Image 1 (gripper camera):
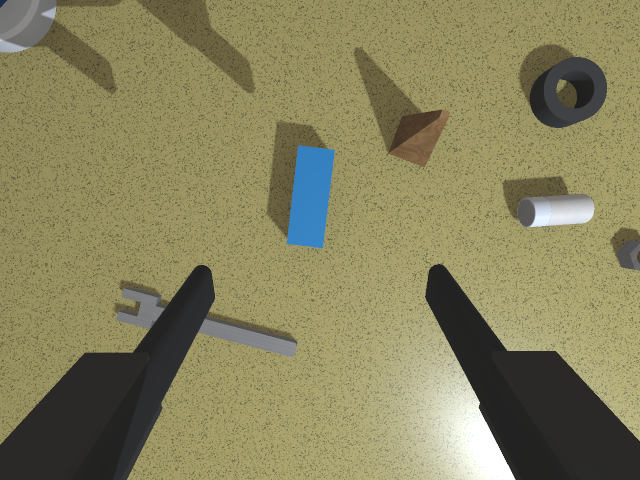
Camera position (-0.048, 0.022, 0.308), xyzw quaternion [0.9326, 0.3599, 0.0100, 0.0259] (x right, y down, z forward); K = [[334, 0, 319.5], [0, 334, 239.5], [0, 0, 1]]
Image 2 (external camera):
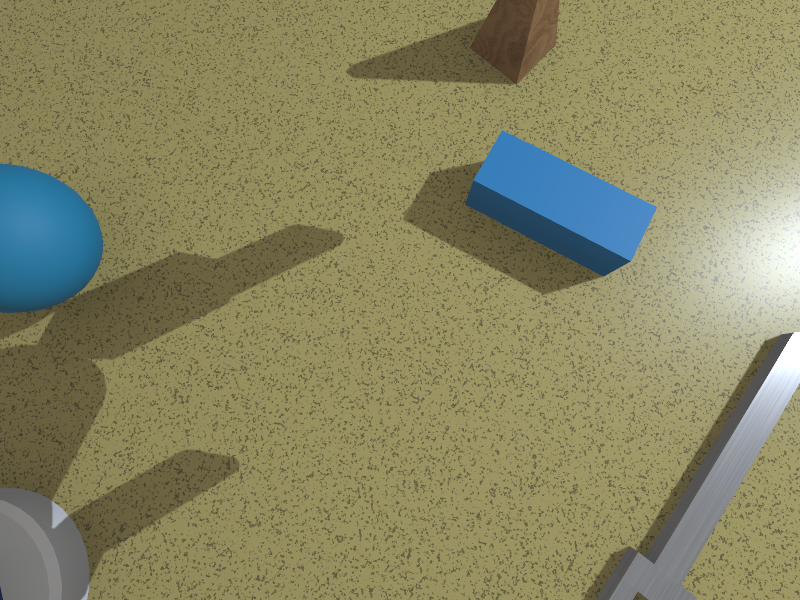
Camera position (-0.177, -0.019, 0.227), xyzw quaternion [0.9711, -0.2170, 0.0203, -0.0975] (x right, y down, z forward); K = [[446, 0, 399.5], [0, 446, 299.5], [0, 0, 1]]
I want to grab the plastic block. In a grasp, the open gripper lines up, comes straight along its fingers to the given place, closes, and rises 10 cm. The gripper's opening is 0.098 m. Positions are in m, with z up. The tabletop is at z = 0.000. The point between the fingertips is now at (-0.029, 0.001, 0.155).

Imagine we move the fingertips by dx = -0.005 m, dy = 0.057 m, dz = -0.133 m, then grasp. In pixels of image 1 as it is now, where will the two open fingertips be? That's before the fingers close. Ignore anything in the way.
(303, 202) and (418, 201)

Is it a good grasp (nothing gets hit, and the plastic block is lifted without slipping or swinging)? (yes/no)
no
